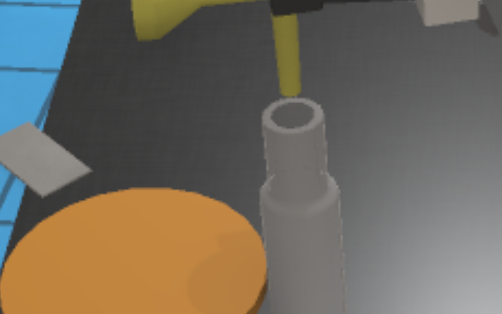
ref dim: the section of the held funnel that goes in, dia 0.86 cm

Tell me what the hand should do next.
It's lined up and straight, so guide it straight in.
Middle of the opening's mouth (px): [292, 115]
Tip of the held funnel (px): [290, 90]
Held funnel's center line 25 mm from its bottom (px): [285, 27]
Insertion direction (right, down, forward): [0.08, 0.76, 0.65]
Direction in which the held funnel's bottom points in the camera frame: [0.08, 0.76, 0.65]
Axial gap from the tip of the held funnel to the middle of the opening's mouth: 10 mm
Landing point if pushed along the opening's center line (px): [292, 115]
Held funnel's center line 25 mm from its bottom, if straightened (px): [285, 27]
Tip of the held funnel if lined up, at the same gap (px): [290, 90]
